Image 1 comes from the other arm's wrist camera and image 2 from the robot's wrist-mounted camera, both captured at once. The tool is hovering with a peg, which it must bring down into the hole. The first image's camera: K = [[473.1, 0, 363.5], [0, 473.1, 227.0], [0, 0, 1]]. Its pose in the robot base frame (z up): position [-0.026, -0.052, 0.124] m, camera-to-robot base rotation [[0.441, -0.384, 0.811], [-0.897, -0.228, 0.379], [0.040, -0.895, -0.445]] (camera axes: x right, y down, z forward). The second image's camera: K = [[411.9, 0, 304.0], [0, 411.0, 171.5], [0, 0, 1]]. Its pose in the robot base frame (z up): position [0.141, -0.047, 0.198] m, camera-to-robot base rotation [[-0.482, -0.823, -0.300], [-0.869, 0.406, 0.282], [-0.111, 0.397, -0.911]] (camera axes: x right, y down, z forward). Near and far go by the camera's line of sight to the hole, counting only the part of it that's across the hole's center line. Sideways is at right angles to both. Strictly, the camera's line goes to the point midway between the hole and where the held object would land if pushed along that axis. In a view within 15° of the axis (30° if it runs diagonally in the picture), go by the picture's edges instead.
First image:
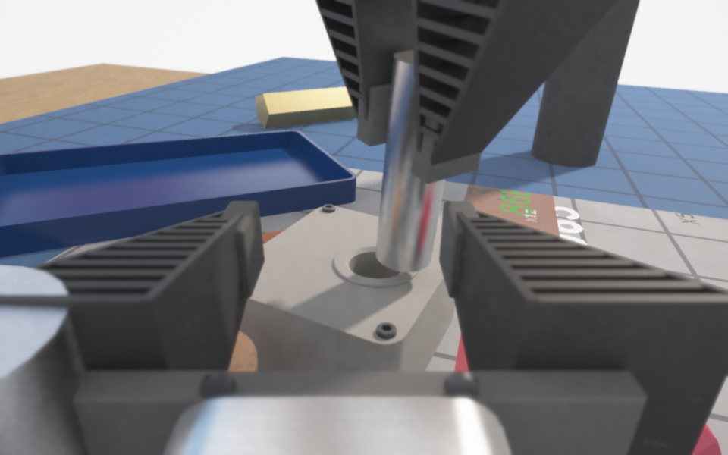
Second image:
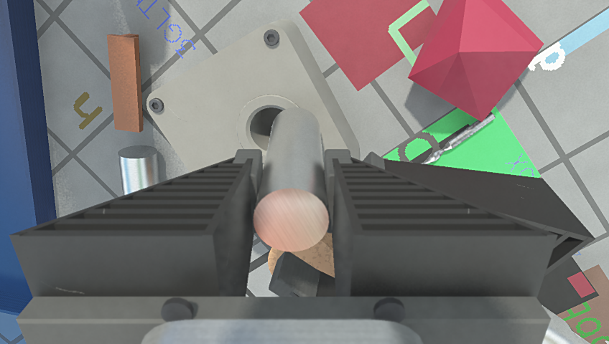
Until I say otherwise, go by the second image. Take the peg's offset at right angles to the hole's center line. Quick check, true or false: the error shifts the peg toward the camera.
True
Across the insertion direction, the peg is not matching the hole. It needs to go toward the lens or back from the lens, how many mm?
Back from the lens, 8 mm.
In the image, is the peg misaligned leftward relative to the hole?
No
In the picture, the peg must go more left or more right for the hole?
More left
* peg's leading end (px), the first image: (403, 254)
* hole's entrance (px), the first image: (376, 261)
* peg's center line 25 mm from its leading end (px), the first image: (412, 190)
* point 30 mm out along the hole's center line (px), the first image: (380, 184)
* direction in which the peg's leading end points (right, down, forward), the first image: [-0.06, 0.83, 0.55]
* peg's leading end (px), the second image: (295, 130)
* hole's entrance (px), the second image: (272, 131)
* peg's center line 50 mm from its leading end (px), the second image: (292, 192)
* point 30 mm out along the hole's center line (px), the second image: (256, 157)
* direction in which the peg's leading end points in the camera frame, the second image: [0.00, -0.44, 0.90]
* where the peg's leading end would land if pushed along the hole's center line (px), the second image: (298, 125)
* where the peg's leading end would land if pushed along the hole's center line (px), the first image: (401, 272)
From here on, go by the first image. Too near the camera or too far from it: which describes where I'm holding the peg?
Too near the camera.
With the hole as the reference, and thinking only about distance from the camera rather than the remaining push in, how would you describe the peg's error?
Closer to the camera than the target
